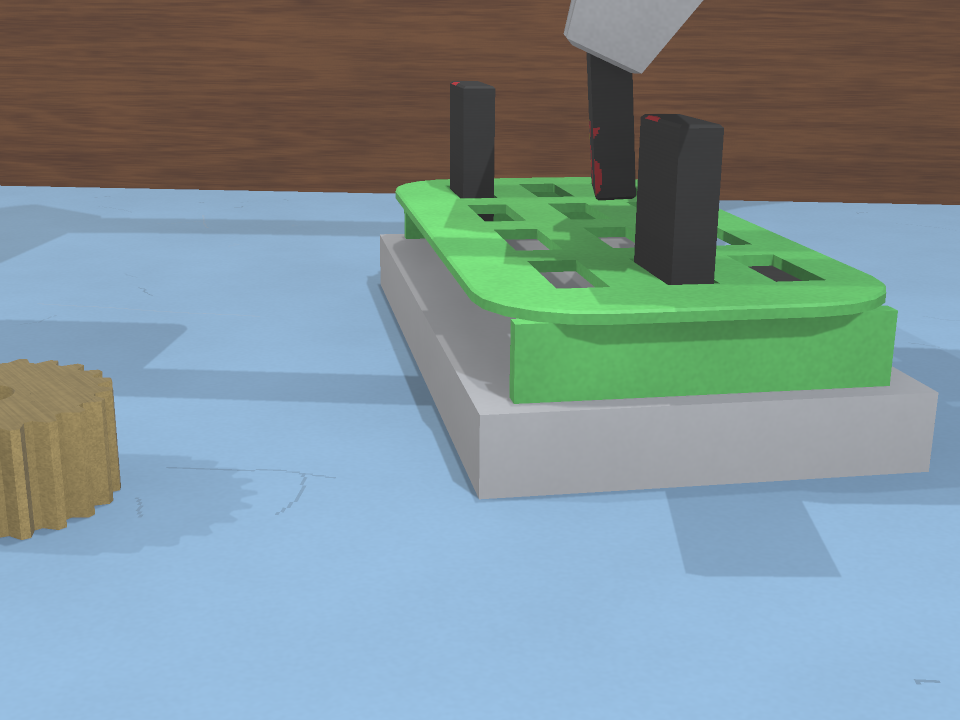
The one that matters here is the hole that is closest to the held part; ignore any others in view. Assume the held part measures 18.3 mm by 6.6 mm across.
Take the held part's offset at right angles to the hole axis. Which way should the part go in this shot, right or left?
It should go right.
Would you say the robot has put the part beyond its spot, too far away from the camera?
No
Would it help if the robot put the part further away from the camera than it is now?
Yes
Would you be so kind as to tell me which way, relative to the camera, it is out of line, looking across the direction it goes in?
Toward the camera
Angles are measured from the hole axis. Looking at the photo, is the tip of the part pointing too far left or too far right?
It's pointing too far right.
